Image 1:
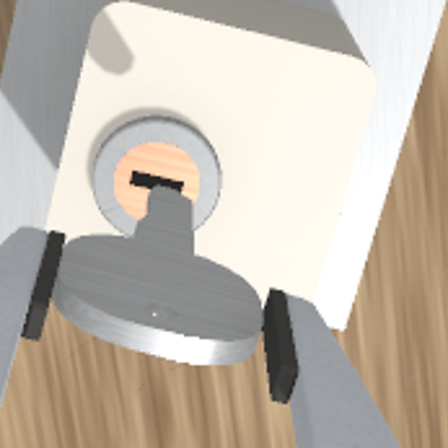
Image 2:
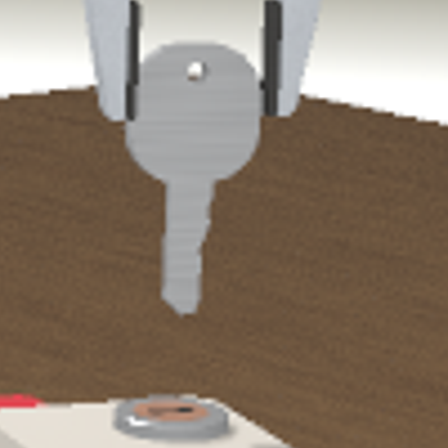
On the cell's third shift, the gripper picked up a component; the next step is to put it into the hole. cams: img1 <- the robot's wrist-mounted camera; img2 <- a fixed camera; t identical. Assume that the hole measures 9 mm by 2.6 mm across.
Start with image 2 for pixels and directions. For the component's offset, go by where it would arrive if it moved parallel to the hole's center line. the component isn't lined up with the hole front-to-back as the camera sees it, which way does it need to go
back, away from the camera
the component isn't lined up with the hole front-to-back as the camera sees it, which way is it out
forward, toward the camera
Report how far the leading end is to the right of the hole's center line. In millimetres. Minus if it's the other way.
1.8
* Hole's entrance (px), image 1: (156, 183)
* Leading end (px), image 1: (164, 193)
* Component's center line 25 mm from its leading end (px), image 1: (160, 255)
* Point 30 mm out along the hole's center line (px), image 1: (151, 249)
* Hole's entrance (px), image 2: (171, 411)
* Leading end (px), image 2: (184, 313)
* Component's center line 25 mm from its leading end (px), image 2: (190, 182)
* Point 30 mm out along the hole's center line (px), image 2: (177, 256)
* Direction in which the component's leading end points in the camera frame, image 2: [-0.04, 0.99, 0.12]
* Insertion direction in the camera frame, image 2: [-0.04, 0.99, 0.12]
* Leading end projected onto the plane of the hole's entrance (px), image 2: (180, 418)
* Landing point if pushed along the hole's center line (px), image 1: (166, 153)
